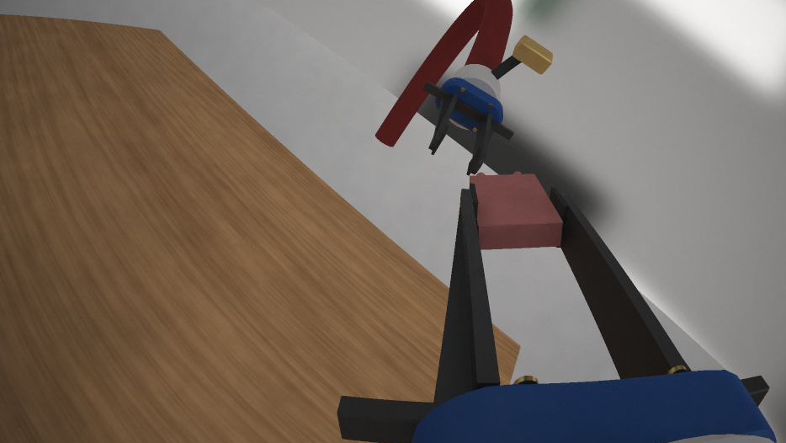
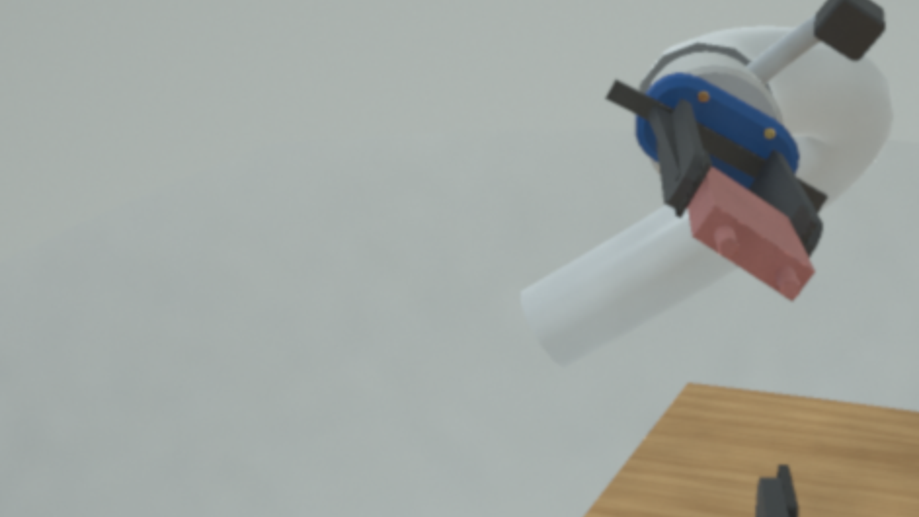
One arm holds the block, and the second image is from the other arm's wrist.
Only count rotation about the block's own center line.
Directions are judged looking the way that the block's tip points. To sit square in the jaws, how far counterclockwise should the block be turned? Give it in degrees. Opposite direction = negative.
-5
